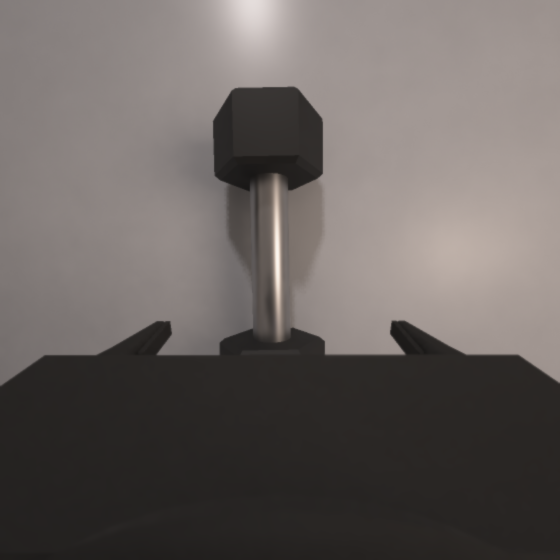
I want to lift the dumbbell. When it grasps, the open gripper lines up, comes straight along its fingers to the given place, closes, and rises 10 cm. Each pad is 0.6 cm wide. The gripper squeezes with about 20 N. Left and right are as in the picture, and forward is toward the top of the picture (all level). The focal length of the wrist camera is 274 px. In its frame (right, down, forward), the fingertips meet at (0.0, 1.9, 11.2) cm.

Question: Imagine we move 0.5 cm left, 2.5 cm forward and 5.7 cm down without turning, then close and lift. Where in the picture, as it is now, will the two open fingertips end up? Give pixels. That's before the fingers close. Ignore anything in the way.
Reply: (198, 265) and (344, 264)

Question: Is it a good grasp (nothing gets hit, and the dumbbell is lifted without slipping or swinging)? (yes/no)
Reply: no

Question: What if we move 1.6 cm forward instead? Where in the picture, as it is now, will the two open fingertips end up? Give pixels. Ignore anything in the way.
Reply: (170, 286) and (391, 286)

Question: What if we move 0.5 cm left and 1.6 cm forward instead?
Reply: (157, 287) and (377, 287)
